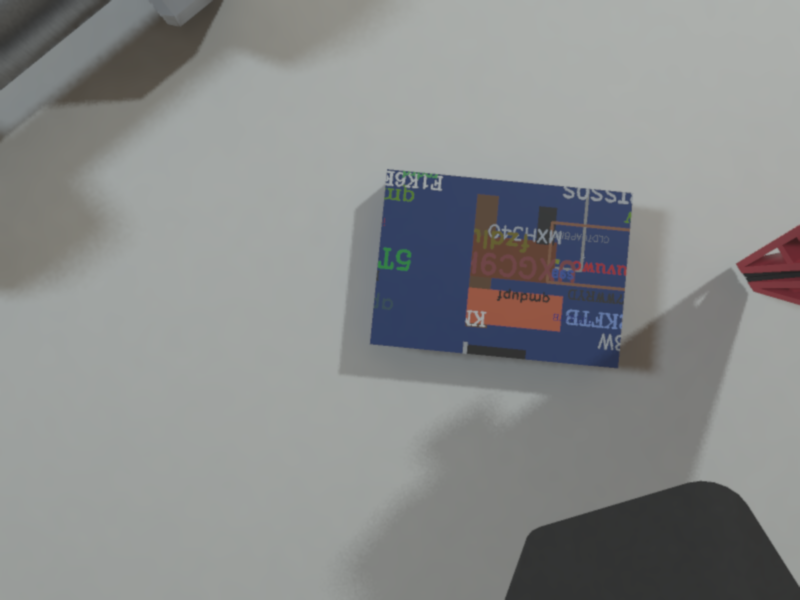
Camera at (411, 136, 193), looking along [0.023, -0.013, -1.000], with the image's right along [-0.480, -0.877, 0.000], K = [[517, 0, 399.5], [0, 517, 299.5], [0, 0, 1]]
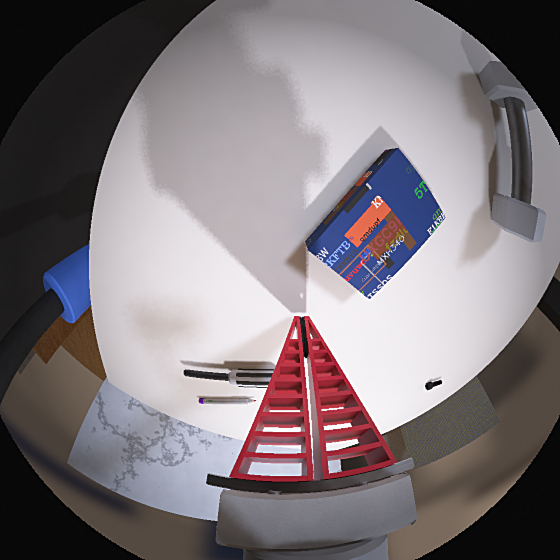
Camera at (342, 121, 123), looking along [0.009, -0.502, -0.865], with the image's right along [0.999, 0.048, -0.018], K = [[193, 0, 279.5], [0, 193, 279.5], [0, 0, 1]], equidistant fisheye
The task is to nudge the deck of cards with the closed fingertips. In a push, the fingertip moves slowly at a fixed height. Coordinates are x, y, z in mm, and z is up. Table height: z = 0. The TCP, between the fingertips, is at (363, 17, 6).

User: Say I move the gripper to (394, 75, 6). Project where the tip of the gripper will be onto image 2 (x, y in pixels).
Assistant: (355, 256)

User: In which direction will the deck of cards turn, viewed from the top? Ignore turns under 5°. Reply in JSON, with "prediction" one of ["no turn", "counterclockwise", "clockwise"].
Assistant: {"prediction": "no turn"}
